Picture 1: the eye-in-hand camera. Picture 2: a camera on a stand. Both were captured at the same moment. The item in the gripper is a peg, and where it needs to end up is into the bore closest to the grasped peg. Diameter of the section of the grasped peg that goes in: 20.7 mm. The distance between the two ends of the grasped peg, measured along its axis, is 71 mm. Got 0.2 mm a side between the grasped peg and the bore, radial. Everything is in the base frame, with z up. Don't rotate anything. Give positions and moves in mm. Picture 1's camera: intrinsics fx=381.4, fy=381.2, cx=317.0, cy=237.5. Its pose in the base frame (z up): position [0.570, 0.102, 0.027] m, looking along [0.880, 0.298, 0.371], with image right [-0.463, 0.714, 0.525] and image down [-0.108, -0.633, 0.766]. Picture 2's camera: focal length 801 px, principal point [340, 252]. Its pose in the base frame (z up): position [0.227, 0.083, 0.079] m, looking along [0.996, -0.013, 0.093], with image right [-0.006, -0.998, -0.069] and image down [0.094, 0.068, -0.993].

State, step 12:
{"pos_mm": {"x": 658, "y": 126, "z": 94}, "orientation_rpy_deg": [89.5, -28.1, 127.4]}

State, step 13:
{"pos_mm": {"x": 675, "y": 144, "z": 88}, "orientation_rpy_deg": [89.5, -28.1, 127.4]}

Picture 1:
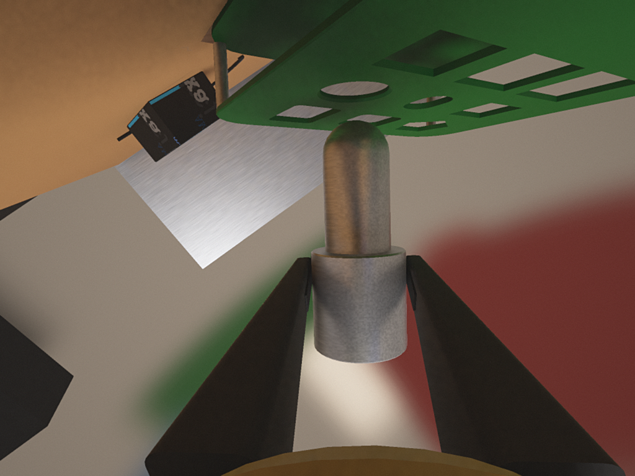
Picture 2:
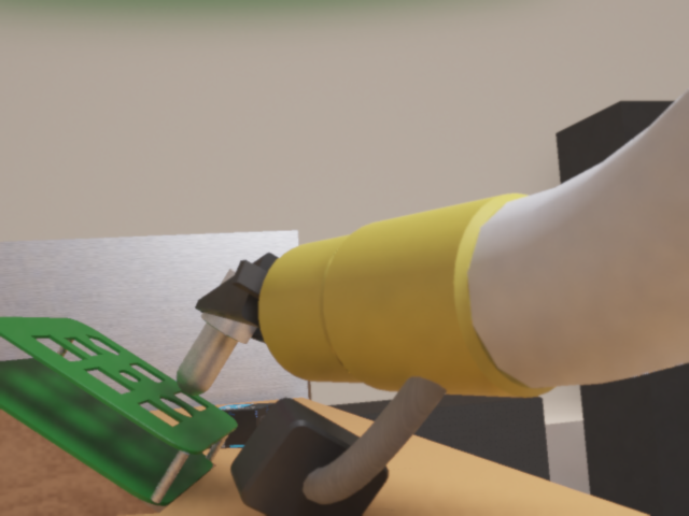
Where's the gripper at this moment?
{"x": 675, "y": 144, "z": 88}
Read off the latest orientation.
[89.5, -28.1, 127.4]
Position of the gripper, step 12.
{"x": 658, "y": 126, "z": 94}
